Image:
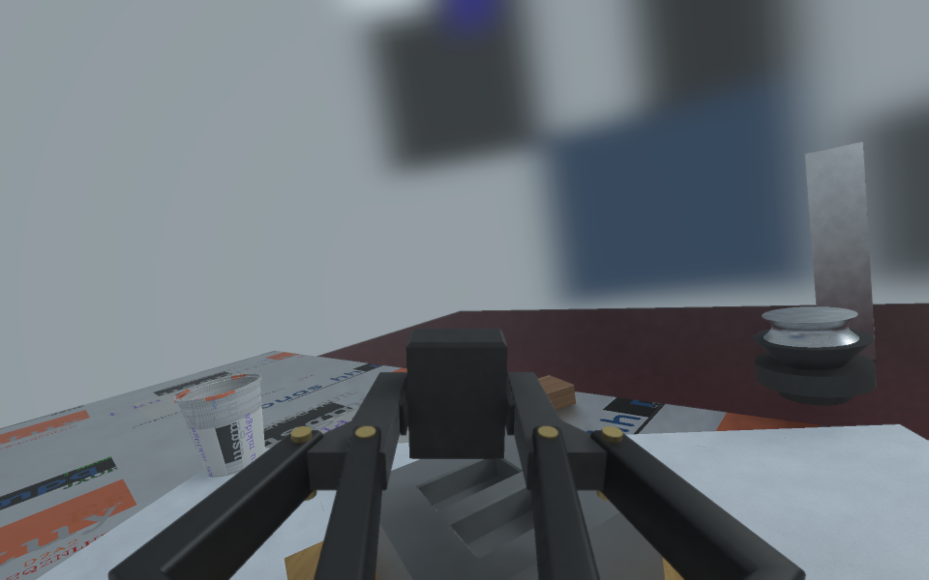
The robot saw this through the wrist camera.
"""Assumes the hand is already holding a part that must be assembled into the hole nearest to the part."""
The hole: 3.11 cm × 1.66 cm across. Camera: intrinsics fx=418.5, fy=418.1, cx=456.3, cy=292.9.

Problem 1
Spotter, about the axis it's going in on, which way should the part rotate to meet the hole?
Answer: Counterclockwise
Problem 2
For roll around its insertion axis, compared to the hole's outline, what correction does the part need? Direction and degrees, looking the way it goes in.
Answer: Counterclockwise 28.3°
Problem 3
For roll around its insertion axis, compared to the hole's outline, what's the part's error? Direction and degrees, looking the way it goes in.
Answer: Clockwise 28.3°
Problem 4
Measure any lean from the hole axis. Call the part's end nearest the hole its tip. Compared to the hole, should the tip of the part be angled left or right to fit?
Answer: Right.
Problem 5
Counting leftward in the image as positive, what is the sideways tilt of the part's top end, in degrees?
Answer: -8.5°
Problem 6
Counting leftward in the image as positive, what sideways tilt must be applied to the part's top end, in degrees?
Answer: 8.5°
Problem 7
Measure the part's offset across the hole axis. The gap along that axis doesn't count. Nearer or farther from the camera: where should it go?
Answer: farther
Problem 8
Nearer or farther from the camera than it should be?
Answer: nearer
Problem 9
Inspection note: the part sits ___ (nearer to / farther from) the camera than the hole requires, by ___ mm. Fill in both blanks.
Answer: Nearer to, 5 mm
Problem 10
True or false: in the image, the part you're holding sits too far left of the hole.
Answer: True
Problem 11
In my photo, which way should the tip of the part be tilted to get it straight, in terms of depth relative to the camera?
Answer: Toward the camera
